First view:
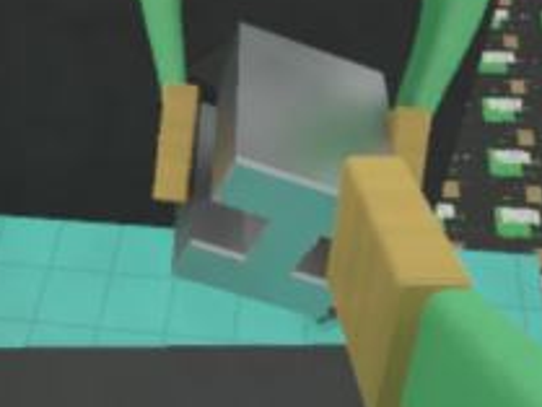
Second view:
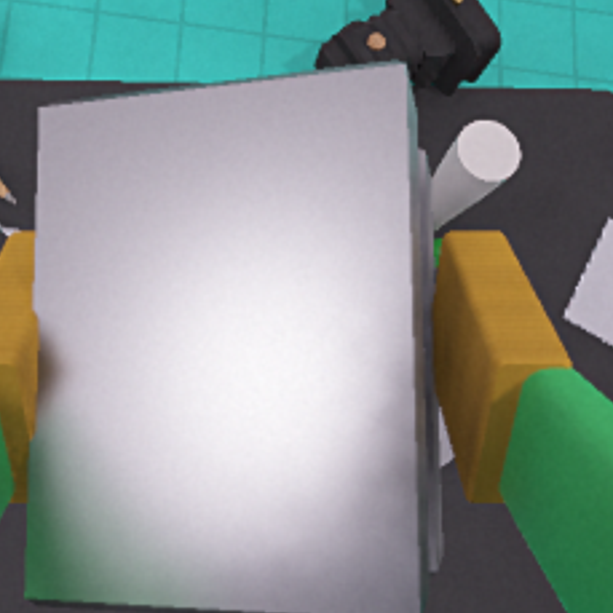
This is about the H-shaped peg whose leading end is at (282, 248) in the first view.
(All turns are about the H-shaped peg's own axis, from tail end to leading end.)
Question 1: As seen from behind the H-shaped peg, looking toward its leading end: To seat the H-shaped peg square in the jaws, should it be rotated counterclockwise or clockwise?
Clockwise
